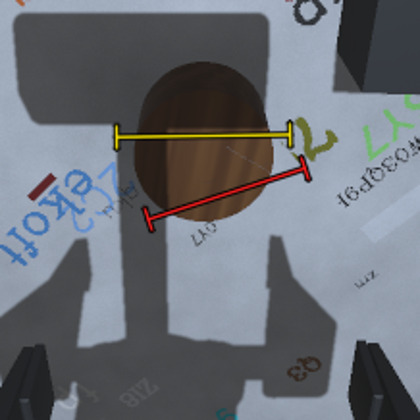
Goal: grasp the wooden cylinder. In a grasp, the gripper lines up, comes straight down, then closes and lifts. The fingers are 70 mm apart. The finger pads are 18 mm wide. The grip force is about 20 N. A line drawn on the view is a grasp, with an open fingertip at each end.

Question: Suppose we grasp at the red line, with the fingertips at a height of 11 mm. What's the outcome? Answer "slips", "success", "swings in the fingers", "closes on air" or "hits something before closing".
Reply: slips
